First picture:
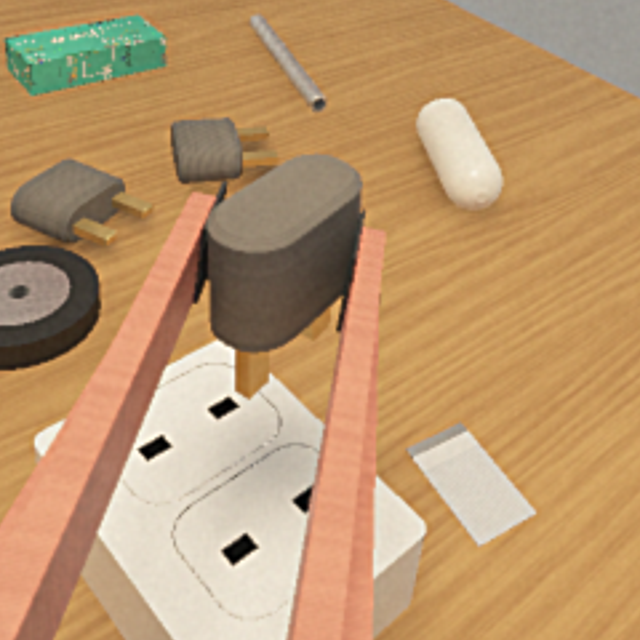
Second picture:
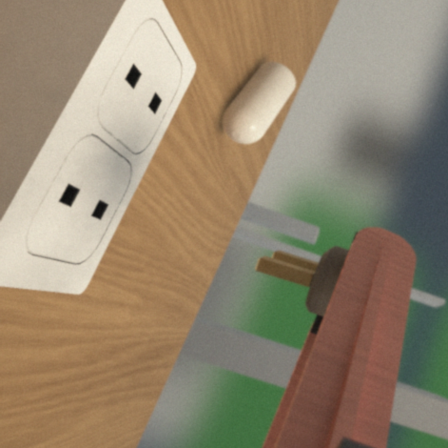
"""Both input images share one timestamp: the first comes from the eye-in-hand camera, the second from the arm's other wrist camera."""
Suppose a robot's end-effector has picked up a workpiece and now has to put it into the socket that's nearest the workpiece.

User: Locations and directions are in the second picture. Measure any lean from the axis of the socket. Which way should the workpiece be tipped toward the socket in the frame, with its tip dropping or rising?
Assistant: rising
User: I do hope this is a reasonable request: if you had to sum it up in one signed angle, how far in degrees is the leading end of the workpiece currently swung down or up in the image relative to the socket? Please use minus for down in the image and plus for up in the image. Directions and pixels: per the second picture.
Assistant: -2°
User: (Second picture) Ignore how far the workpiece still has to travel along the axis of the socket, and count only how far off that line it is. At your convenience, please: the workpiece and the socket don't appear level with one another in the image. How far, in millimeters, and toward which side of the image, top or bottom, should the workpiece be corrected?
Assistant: Toward the bottom, 1.8 mm
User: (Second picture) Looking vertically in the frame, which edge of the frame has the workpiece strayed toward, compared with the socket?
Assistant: The top edge
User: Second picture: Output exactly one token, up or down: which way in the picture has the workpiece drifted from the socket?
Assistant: up
